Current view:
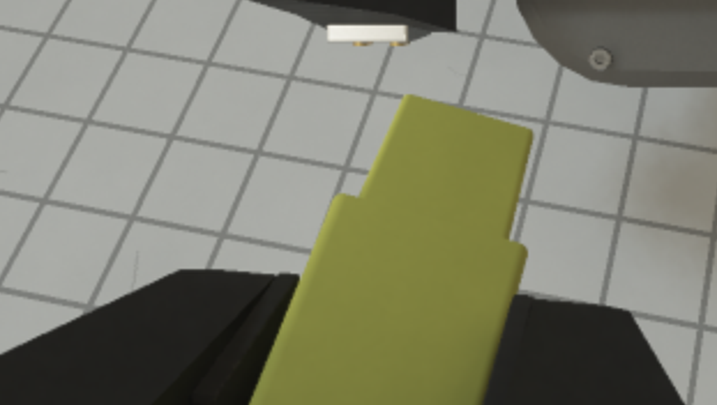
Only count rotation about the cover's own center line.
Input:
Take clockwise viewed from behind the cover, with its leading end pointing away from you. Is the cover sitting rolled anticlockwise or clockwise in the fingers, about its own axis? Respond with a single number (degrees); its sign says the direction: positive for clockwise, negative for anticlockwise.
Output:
14
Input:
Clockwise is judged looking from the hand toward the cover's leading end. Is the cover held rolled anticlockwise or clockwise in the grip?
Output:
clockwise
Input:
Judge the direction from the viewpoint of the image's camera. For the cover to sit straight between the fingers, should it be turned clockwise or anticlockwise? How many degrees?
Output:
14° anticlockwise
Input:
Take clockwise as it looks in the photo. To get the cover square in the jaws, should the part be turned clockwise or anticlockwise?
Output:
anticlockwise
